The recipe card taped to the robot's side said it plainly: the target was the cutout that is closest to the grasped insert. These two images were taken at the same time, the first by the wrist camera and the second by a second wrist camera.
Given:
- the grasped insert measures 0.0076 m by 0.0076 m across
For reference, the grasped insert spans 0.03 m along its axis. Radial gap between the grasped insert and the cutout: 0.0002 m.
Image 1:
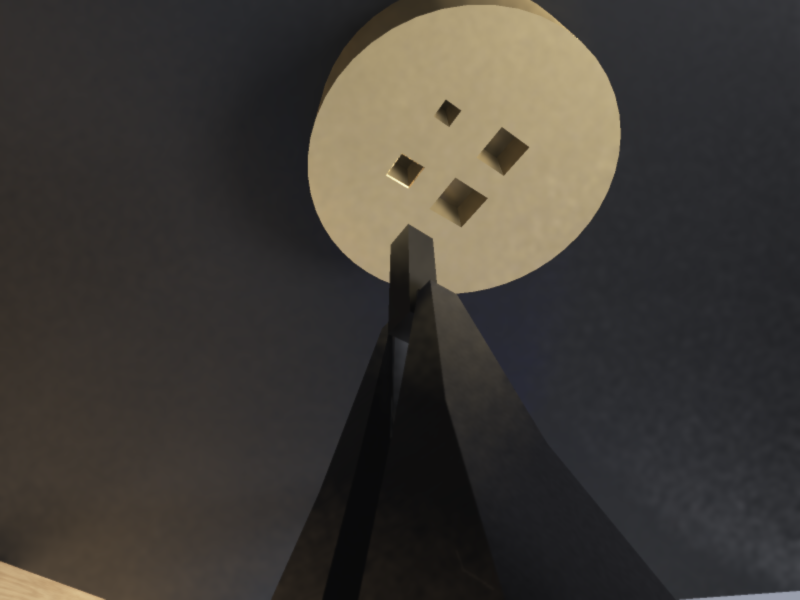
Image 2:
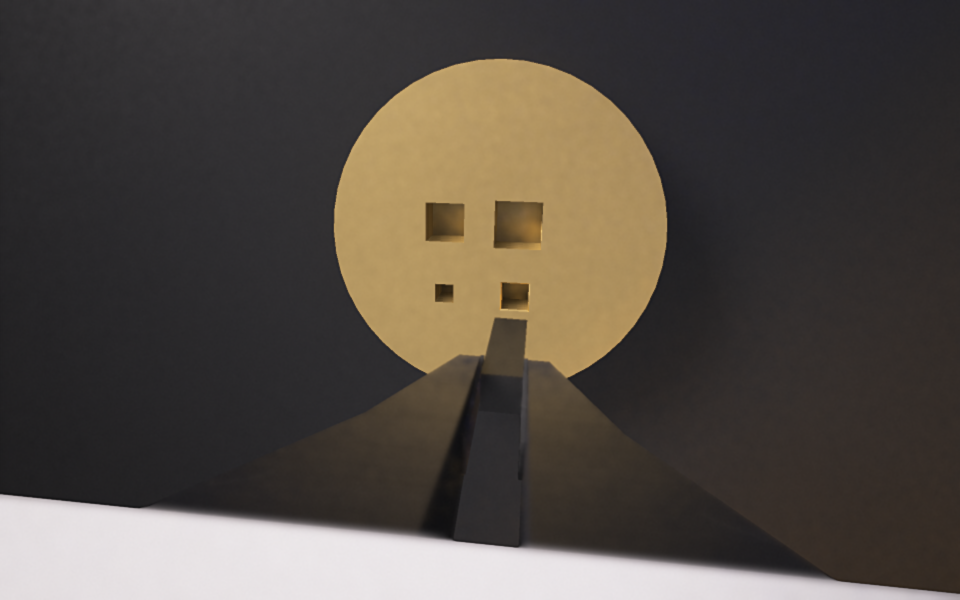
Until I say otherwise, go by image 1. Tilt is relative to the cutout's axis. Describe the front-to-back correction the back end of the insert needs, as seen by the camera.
Leaning away from the camera
